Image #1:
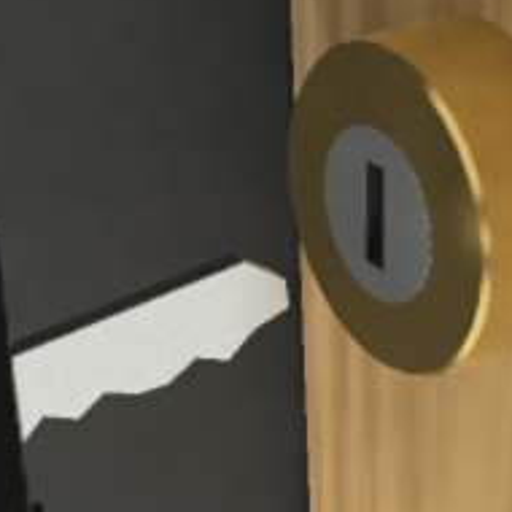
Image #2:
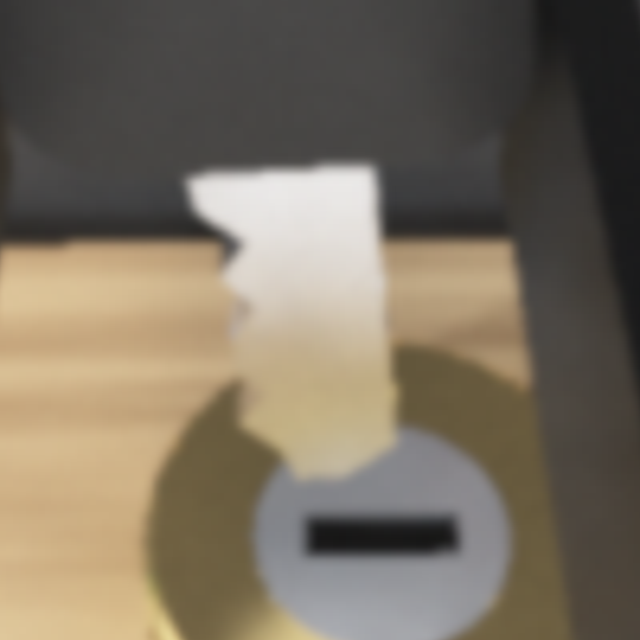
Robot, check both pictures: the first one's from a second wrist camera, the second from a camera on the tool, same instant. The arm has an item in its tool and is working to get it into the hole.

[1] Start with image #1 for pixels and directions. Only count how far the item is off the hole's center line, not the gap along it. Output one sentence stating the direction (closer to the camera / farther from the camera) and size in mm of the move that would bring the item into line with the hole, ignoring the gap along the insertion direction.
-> Move it 2 mm closer to the camera.

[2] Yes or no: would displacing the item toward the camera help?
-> Yes

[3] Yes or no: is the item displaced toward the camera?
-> No

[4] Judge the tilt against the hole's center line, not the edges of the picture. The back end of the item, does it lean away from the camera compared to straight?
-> Yes

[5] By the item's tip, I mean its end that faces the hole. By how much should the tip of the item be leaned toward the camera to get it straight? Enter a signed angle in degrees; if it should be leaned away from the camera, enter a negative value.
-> -3°

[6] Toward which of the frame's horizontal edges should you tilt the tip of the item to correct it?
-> Toward the bottom edge

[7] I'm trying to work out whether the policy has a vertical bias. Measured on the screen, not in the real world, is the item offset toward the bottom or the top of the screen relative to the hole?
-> Bottom
